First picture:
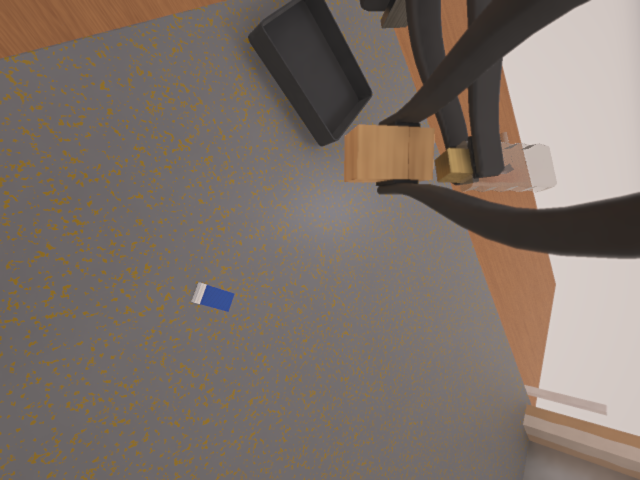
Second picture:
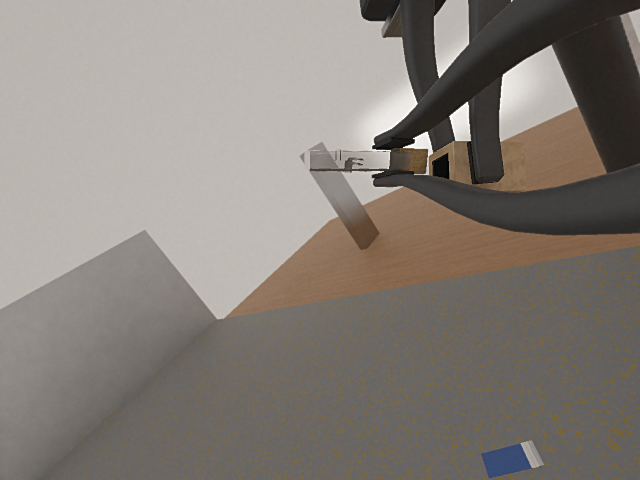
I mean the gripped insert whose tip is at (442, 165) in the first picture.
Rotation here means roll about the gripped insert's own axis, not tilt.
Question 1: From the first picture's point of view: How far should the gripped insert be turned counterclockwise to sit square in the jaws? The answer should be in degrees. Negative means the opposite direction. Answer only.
-10.1
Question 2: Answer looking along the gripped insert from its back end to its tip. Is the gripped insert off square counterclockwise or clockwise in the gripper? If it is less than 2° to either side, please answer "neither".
clockwise
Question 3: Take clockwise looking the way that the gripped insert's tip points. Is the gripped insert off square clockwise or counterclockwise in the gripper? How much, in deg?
clockwise, 10.1°
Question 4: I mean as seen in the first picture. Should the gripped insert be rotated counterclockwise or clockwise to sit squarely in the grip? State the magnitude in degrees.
clockwise, 10.1°
